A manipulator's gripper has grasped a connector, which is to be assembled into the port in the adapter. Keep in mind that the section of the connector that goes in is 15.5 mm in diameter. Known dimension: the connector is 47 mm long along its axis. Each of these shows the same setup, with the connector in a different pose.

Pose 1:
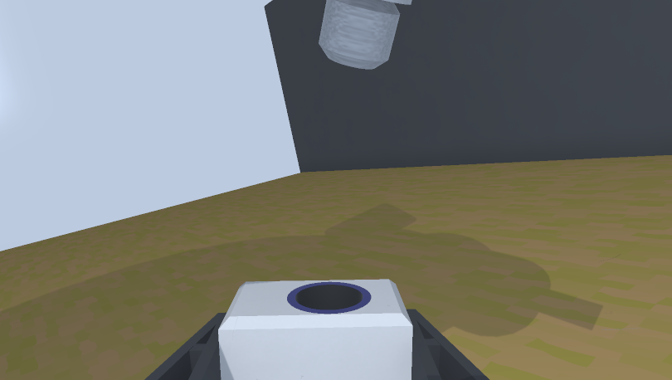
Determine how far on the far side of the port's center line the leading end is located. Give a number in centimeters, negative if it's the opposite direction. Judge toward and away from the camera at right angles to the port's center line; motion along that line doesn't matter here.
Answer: 0.32
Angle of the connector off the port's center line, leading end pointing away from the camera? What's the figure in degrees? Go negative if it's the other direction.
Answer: 17
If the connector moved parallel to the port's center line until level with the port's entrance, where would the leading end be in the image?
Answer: (351, 291)

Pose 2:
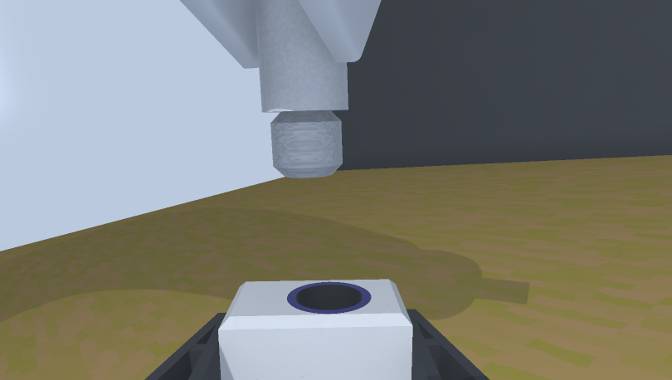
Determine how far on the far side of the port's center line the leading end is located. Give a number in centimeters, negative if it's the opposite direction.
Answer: 0.16
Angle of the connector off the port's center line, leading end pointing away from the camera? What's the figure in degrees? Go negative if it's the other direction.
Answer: 0
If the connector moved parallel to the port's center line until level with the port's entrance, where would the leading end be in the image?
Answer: (310, 294)

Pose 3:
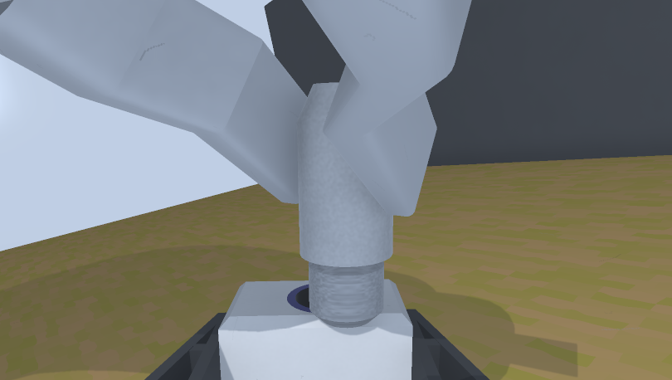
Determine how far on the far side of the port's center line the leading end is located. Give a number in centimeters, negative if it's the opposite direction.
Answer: -1.16
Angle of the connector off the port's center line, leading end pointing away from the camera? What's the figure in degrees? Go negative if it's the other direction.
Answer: 0
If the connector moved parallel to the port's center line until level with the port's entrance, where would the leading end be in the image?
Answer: (346, 317)

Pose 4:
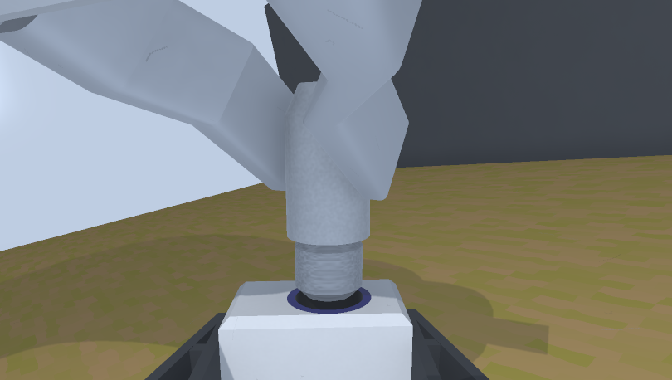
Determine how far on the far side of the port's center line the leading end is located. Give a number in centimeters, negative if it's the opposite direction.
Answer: -0.01
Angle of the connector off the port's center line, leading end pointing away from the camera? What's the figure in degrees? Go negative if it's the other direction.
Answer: 0
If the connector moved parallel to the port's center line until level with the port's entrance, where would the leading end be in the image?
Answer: (329, 296)

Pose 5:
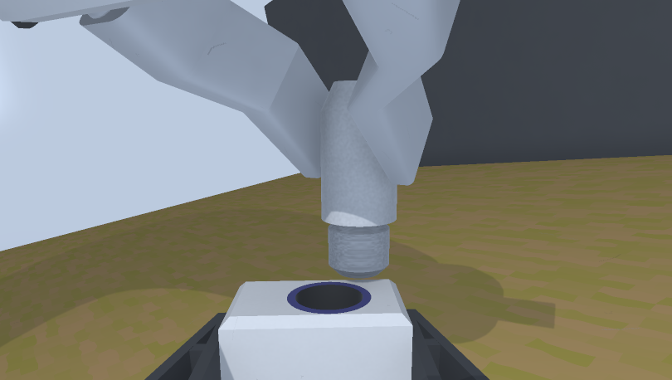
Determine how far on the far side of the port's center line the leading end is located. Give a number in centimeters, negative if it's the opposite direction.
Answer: 1.19
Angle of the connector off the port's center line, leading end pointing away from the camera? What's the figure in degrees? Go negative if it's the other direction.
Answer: 0
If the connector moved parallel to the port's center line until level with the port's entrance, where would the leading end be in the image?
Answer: (358, 279)

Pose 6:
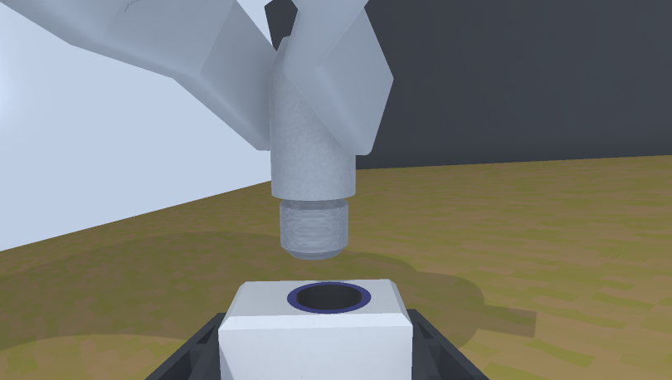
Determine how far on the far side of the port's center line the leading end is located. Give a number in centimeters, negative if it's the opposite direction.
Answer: 0.13
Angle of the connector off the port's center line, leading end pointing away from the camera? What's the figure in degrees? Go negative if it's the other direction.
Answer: 0
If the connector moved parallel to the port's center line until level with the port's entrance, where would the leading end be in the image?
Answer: (315, 294)

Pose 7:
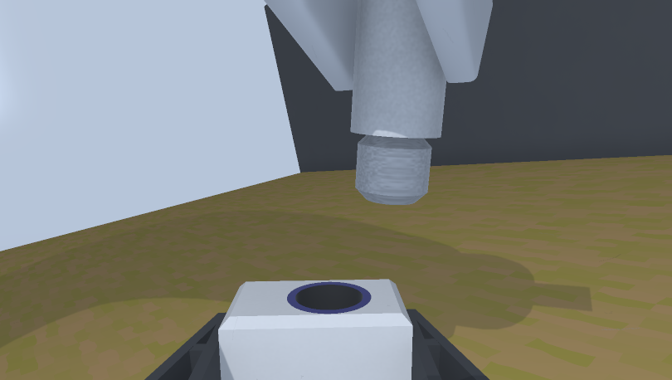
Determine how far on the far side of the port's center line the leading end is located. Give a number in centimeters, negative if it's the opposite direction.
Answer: -0.37
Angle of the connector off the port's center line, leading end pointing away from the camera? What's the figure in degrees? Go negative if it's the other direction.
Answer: 2
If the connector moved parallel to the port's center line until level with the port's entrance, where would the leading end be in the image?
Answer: (388, 303)
